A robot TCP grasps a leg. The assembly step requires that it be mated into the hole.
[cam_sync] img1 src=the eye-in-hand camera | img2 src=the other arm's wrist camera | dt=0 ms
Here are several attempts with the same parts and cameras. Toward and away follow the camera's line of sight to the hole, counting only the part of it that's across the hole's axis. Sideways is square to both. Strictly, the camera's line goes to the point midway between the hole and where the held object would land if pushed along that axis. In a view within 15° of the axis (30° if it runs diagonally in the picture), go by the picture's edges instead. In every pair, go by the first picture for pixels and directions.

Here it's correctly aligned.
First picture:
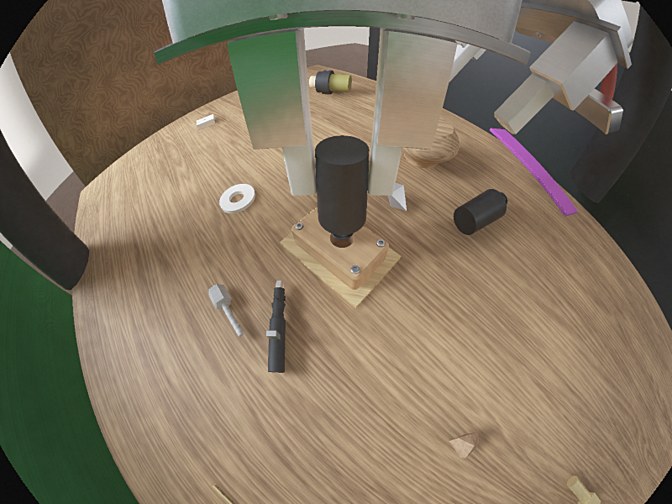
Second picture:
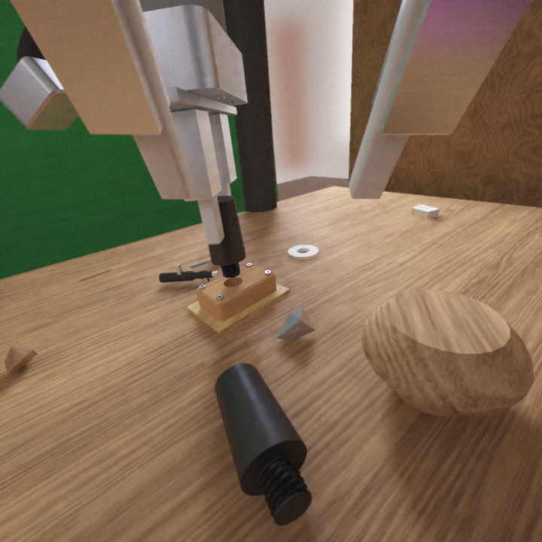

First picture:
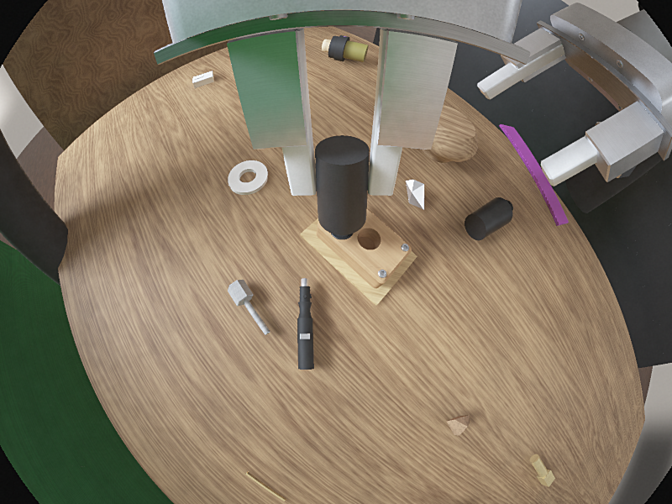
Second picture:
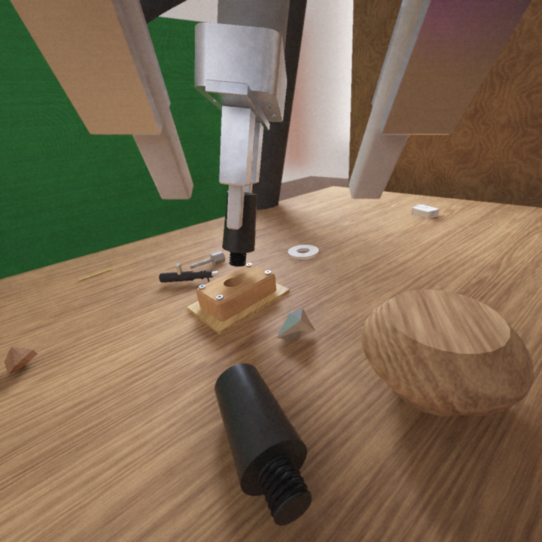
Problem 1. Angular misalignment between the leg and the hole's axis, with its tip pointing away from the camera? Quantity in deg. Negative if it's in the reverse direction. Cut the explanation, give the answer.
-7

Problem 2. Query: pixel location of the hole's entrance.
(369, 238)

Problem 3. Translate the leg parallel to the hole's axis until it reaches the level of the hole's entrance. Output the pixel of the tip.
(340, 235)

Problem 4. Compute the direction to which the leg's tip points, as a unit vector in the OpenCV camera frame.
[0.00, 0.51, 0.86]
